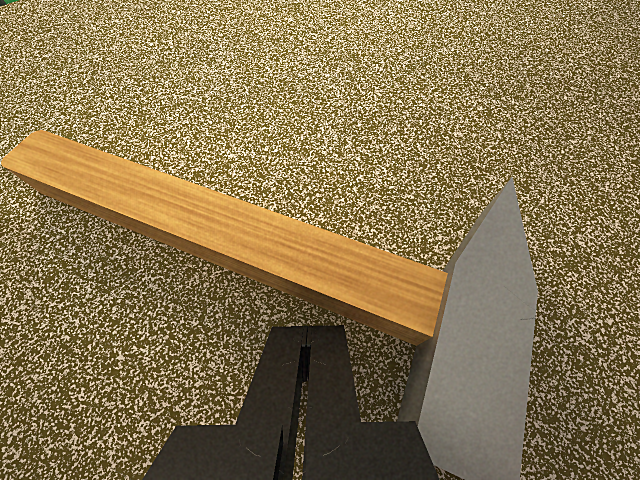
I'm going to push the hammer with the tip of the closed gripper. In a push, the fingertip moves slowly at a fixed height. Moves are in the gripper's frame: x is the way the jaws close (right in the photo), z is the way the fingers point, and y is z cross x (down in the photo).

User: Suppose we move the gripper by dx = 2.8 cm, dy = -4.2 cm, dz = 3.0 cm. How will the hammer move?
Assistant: It slides, and turns clockwise by about 45° (seen from above).

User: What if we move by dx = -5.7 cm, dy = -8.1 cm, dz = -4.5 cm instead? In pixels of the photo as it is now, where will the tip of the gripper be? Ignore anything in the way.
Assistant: [54, 119]
